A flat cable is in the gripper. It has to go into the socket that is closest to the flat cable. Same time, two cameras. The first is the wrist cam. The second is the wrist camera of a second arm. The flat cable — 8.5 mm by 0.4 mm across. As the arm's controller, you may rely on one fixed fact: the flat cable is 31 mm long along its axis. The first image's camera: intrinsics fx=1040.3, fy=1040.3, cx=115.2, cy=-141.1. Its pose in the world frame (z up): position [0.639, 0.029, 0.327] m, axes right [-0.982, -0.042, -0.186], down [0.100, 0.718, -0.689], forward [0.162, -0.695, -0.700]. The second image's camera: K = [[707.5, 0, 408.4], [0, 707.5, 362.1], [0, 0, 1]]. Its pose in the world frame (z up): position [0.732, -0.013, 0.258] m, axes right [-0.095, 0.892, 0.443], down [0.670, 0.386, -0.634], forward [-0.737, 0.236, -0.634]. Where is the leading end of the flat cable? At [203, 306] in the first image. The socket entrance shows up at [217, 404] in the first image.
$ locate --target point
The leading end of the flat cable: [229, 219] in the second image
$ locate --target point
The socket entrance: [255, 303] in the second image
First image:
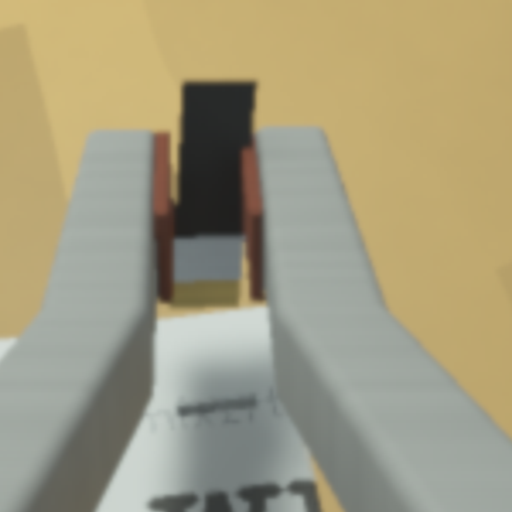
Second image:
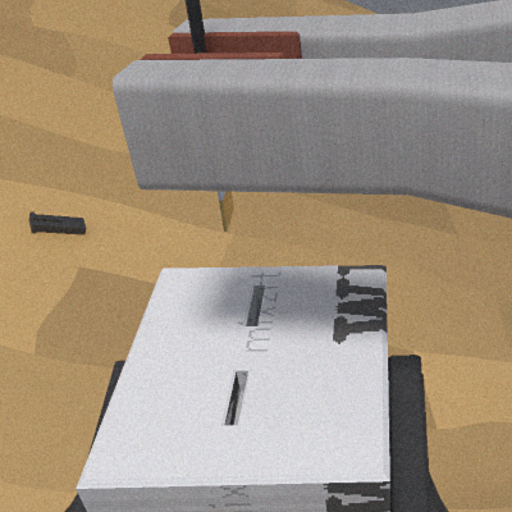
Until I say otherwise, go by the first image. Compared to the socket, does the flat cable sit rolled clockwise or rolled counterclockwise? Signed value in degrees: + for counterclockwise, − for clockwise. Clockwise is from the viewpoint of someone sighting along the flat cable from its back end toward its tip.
4.5
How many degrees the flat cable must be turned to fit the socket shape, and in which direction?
4.5° clockwise
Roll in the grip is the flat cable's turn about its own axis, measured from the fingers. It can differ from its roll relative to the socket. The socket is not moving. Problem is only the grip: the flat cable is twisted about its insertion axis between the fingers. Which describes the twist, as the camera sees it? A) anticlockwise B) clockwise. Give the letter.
A
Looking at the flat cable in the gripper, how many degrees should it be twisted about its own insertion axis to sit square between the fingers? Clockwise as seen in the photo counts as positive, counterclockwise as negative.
8.2°
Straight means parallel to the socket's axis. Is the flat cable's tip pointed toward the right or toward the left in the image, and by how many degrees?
Toward the left, 10.4°
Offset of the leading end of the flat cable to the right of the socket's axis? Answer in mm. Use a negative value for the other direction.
0.2
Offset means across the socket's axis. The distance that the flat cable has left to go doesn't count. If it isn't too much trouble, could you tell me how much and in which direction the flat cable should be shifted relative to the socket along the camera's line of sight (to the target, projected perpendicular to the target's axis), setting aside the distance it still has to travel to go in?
1.5 mm toward the camera
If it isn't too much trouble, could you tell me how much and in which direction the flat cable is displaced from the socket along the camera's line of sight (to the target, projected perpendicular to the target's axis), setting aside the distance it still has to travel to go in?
1.5 mm away from the camera
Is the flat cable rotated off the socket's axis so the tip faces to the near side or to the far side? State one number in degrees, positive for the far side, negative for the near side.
-1.1
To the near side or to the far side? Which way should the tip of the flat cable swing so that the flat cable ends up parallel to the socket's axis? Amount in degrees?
1.1° to the far side
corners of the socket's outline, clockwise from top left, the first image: [177, 404], [255, 394], [257, 405], [178, 414]
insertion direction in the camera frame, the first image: [0.15, 0.94, 0.32]
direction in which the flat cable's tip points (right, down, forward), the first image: [-0.03, 0.95, 0.30]
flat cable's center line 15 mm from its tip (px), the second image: [209, 100]
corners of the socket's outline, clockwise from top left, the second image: [254, 284], [265, 283], [256, 324], [245, 325]
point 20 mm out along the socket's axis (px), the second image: [232, 176]
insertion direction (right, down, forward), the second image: [0.00, 0.74, 0.67]
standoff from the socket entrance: 13.7 mm
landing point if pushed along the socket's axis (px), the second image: [245, 303]
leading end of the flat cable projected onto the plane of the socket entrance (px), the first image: [217, 394]
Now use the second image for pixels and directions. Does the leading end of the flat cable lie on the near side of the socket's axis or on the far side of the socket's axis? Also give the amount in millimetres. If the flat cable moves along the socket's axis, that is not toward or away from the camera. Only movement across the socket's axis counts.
0.5 mm to the far side
